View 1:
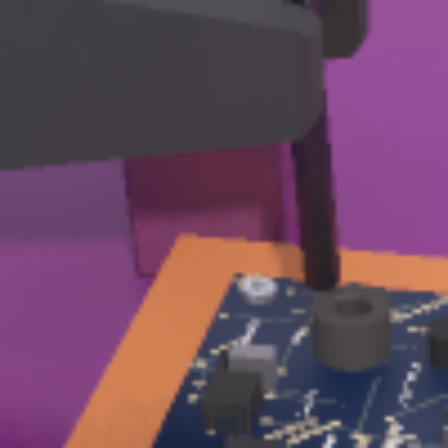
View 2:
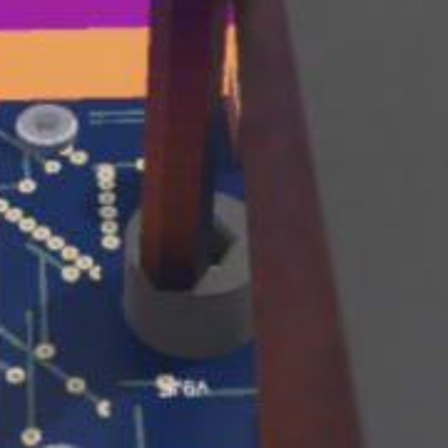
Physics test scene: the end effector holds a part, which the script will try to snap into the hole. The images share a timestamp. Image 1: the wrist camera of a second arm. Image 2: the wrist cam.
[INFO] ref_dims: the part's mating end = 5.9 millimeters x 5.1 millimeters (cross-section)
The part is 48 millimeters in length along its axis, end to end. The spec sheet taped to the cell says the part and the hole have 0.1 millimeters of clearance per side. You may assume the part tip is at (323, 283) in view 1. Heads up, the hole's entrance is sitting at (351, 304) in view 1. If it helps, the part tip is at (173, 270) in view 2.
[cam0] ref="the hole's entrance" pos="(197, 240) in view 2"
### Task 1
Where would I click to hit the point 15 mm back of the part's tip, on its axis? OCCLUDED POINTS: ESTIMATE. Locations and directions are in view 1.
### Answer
(315, 197)
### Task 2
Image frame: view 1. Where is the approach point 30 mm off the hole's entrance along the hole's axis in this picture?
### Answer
(346, 127)
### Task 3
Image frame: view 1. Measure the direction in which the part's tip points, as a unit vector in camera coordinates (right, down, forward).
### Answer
[0.07, 0.76, 0.65]
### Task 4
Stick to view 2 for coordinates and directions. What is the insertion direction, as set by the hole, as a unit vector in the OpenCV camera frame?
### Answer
[-0.02, 0.81, 0.59]
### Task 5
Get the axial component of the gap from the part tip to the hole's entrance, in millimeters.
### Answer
1.7
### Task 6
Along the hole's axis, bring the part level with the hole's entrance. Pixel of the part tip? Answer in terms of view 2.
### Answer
(173, 285)
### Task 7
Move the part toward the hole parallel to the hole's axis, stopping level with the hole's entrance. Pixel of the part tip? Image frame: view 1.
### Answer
(323, 293)
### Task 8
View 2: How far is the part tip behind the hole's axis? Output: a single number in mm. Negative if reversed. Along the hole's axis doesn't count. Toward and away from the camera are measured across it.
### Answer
-5.3
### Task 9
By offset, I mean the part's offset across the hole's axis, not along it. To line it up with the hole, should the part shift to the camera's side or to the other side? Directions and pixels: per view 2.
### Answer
the other side
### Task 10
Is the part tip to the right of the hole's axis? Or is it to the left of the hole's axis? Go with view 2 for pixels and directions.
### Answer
left
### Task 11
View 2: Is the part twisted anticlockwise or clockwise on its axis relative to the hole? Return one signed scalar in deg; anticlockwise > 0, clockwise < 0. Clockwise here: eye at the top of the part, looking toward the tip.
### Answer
-3
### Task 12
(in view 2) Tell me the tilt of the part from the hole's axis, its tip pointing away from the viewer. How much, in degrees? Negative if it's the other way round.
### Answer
2
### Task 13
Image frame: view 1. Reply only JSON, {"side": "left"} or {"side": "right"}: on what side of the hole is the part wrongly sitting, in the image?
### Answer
{"side": "left"}
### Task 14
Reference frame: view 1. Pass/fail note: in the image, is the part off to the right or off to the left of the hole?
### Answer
Off to the left
